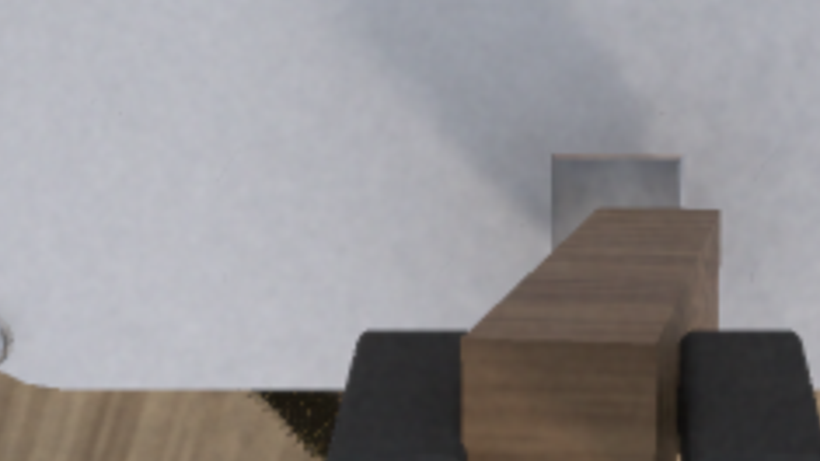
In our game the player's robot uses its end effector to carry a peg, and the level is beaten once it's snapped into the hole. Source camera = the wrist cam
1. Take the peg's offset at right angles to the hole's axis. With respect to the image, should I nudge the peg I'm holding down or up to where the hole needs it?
up

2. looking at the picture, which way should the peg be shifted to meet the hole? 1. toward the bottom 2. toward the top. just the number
2

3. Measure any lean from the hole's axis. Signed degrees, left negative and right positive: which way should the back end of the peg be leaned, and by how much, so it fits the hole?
+7.9°

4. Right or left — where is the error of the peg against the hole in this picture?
Right

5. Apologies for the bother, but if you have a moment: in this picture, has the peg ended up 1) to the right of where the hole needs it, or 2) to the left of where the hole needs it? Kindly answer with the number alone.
1
